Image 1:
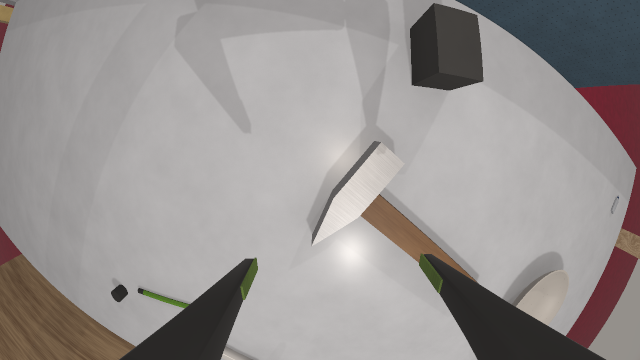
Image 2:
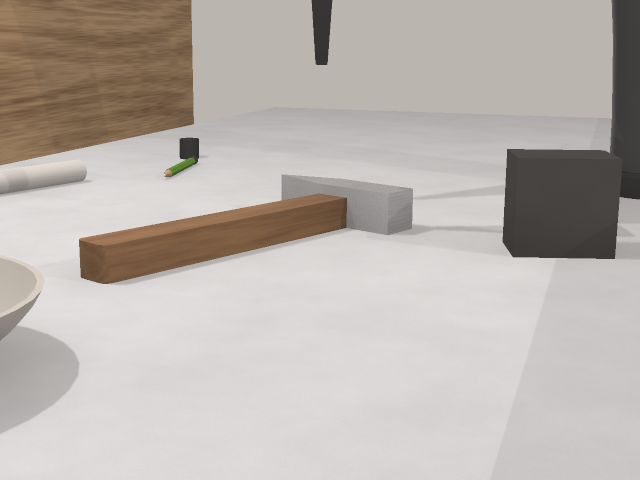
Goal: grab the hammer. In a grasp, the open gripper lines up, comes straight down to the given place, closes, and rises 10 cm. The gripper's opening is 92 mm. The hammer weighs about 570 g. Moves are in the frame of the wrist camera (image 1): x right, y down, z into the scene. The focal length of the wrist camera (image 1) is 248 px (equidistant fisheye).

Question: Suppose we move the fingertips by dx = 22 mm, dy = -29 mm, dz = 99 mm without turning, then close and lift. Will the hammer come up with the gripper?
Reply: Yes
